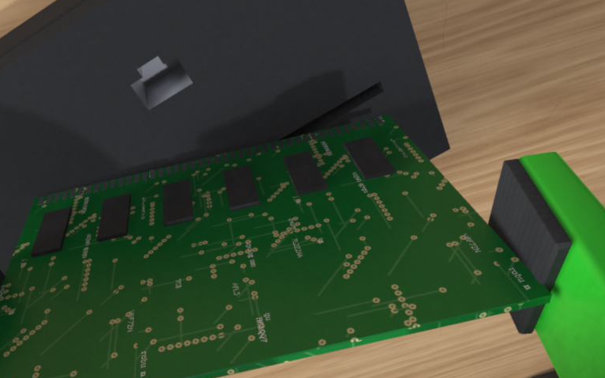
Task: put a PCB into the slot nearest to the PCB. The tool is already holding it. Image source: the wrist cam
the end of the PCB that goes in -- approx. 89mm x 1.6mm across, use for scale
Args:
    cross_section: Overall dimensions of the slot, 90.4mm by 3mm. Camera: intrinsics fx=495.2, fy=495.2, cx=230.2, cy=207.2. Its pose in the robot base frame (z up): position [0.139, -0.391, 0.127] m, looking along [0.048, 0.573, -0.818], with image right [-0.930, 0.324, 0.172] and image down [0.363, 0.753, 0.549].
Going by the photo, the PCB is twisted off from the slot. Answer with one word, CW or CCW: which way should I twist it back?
CCW
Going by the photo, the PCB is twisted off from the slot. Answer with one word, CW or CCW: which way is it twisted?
CW
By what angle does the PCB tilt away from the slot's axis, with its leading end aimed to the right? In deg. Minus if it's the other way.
3.5
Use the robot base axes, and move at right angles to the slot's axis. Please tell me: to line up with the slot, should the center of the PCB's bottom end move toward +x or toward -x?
-x
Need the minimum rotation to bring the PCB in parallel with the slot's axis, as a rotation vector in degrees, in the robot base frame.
[-1, -4, 0]
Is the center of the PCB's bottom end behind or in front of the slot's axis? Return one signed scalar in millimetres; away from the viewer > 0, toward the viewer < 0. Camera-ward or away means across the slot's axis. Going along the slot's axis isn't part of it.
-7.9
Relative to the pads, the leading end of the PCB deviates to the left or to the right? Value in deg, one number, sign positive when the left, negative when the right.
8.3
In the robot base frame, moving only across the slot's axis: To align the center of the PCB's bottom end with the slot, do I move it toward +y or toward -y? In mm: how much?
8.1 mm +y
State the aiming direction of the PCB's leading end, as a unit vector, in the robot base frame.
[-0.06, 0.01, -1.00]
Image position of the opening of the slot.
[225, 176]
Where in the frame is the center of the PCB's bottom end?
[210, 159]
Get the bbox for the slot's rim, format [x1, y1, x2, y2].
[82, 83, 381, 260]
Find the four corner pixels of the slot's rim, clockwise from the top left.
[82, 253], [377, 83], [381, 93], [89, 260]
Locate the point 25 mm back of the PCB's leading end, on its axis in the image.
[220, 217]
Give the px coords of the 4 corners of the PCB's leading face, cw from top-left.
[43, 195], [379, 116], [379, 122], [46, 200]
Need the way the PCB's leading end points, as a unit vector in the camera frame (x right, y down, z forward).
[-0.11, -0.56, 0.82]
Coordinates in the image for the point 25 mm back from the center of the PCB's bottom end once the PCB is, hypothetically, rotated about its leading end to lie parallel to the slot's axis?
[227, 216]
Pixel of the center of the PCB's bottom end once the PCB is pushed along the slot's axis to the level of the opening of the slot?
[209, 153]
